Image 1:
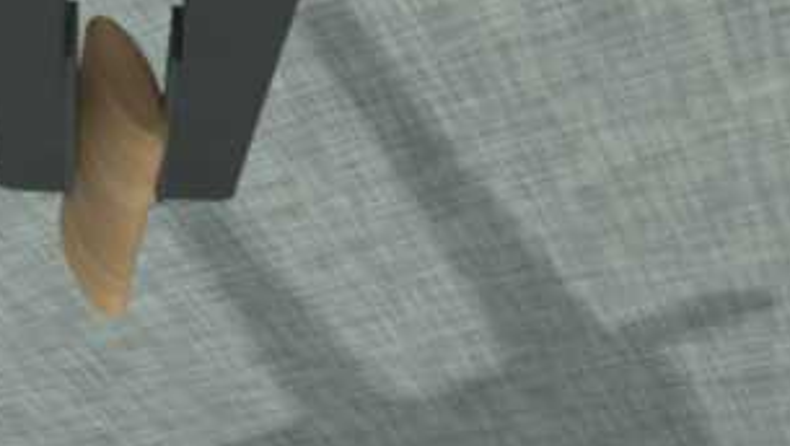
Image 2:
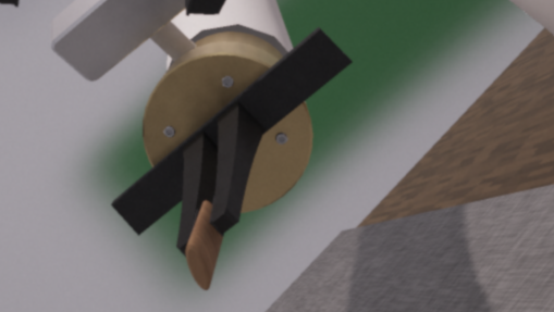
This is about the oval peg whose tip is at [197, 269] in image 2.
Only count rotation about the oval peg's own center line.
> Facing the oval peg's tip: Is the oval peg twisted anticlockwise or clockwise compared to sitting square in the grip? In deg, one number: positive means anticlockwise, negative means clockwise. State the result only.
-23
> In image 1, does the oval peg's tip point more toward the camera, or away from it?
away
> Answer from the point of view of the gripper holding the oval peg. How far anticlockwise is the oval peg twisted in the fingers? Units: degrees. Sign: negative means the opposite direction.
23
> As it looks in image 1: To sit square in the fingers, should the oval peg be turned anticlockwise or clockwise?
clockwise
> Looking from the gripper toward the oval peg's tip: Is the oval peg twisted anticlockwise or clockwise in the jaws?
anticlockwise
